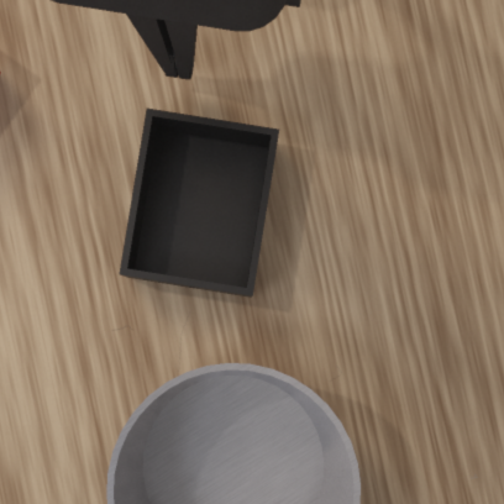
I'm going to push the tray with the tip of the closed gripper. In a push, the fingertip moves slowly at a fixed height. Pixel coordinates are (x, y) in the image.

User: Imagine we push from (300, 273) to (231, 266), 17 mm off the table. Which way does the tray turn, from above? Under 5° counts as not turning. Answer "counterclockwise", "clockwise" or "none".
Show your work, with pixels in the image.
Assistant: In the image, it goes mostly left.
The center of mass is at (201, 207).
The push's line passes below the center of mass.
Pushing left, below the center of mass, turns it clockwise.
Answer: clockwise
